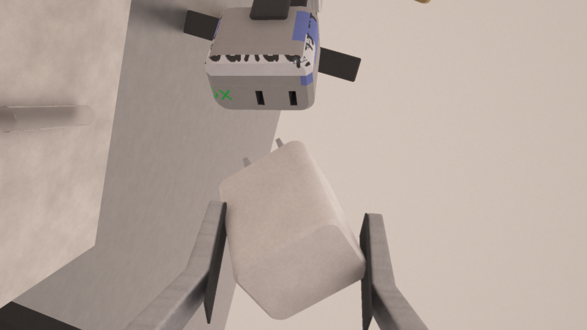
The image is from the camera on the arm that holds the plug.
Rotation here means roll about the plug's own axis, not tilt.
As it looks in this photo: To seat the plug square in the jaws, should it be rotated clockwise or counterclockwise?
Clockwise
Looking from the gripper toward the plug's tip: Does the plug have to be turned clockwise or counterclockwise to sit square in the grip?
Clockwise
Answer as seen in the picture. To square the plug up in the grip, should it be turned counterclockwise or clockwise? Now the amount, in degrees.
31 deg clockwise
